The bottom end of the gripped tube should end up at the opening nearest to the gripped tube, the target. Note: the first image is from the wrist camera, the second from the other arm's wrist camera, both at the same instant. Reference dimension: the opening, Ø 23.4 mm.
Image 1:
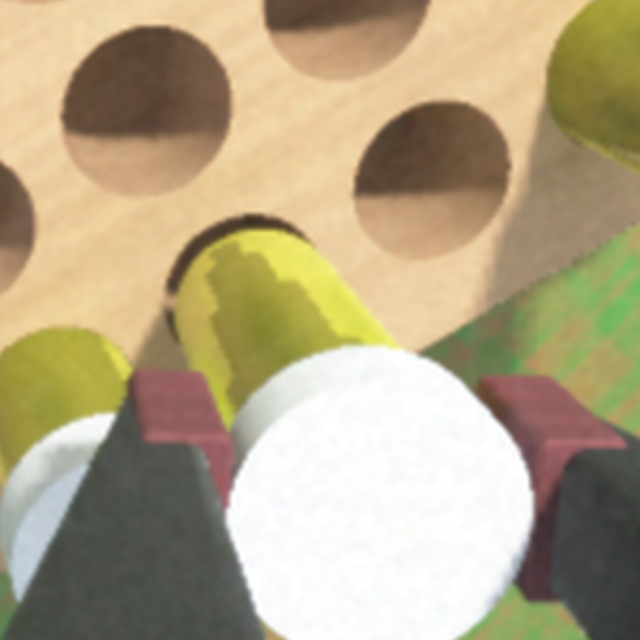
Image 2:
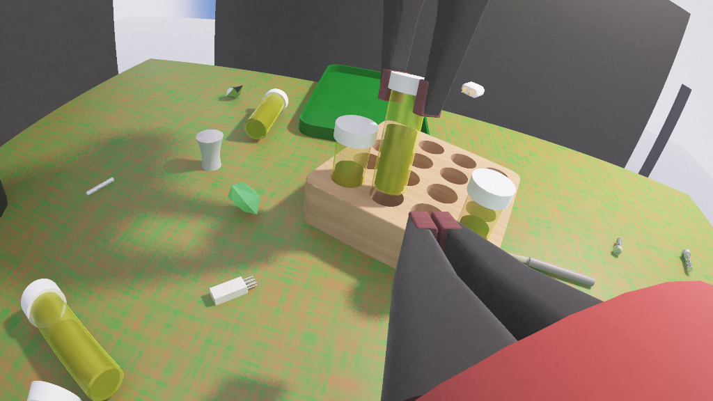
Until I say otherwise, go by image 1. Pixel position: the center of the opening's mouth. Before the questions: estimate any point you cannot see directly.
[243, 292]
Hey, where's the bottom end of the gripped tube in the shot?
[257, 309]
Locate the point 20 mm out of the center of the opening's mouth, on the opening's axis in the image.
[291, 350]
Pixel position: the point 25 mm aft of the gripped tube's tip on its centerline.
[287, 363]
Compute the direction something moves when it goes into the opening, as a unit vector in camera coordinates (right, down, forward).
[-0.18, -0.40, 0.90]
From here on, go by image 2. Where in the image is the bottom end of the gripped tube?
[388, 188]
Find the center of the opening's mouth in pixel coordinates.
[386, 195]
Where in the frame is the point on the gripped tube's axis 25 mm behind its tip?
[396, 152]
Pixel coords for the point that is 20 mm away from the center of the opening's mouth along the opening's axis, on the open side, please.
[393, 170]
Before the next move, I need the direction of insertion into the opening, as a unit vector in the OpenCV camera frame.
[-0.16, 0.78, 0.61]
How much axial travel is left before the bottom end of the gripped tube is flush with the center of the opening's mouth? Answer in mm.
6 mm
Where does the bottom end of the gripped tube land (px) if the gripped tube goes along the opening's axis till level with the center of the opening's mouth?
[386, 195]
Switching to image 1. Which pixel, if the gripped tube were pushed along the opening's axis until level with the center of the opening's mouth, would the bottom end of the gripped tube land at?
[244, 293]
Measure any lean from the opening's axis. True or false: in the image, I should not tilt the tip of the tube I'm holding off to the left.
False
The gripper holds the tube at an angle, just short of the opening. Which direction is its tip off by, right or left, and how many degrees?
Right, 10 degrees
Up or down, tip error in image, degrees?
Down 8°
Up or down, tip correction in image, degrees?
Up 8°
